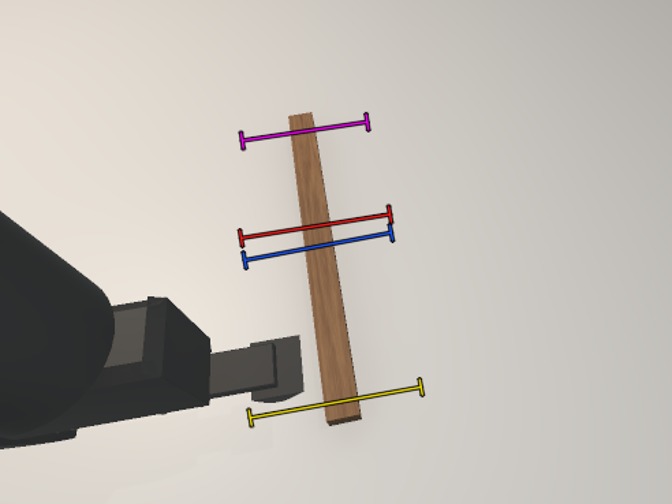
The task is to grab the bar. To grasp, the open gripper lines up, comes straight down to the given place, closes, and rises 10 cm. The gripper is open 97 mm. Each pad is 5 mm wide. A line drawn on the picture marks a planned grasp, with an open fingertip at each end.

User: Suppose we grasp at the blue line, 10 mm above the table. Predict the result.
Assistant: It's held firmly, and lifts cleanly.
